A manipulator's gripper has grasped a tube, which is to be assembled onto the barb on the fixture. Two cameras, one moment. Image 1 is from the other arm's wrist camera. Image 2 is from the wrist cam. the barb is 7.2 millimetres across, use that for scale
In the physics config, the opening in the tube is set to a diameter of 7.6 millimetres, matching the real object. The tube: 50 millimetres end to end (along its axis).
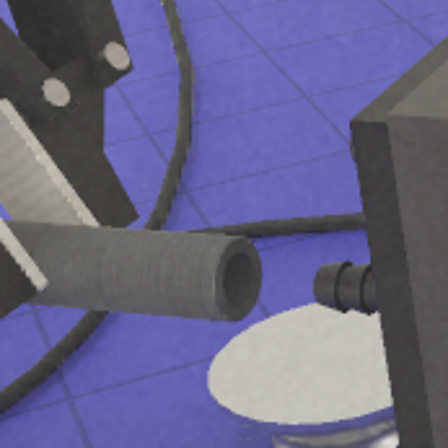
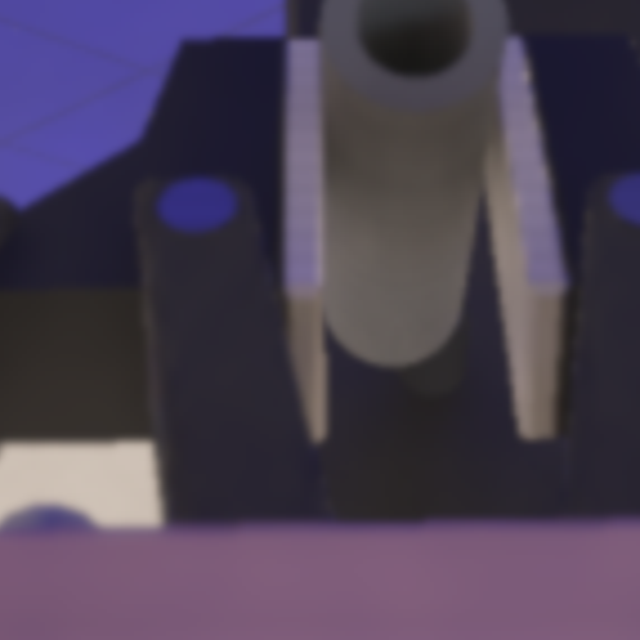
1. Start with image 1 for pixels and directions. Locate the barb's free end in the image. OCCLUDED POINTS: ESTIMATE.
(323, 284)

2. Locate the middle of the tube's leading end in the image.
(239, 279)

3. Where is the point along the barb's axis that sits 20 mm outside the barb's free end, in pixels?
(197, 273)

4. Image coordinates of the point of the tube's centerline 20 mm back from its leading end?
(120, 270)

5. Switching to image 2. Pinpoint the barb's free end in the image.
(431, 310)

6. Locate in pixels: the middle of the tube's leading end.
(391, 294)

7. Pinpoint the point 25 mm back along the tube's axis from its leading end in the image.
(401, 179)

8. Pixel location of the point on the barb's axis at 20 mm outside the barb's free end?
(432, 238)

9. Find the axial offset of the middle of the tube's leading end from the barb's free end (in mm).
10.9

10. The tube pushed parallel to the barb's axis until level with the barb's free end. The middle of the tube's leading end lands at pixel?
(393, 331)

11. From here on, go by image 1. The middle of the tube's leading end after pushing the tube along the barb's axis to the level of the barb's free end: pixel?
(309, 285)

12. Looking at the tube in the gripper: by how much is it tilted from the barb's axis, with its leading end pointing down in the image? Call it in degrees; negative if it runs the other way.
-1

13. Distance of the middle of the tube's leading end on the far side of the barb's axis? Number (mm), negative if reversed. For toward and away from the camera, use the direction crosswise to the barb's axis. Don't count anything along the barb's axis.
-3.9

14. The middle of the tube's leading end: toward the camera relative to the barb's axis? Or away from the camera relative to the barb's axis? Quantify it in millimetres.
3.9 mm toward

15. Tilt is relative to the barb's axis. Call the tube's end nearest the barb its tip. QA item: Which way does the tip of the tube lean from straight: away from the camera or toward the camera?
The tip leans 3° toward the camera.

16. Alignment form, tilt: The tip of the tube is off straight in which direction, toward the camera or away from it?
The tip is off straight by 3° toward the camera.

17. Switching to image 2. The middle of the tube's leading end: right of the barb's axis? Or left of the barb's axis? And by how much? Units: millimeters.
3.5 mm left

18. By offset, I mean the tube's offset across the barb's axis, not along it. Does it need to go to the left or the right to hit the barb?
right

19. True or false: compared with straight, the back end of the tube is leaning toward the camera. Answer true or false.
false

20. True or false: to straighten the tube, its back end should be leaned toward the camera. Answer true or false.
true
